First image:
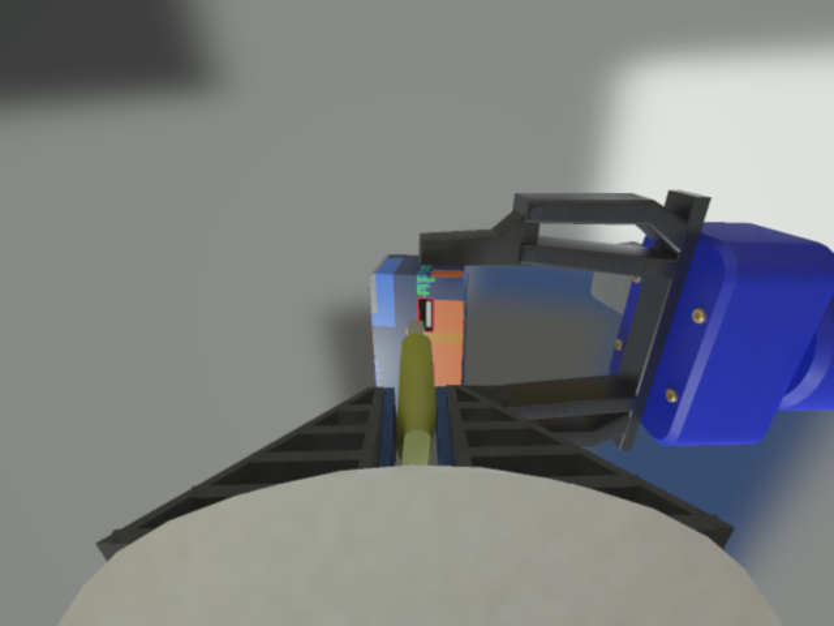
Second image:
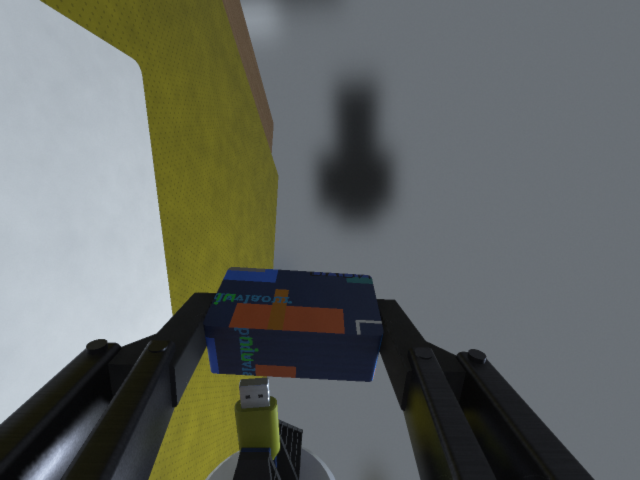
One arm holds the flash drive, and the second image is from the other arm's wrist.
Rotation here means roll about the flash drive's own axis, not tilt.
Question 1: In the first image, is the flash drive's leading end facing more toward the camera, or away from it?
away
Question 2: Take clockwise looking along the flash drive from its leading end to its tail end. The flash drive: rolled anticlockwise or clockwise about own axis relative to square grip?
anticlockwise
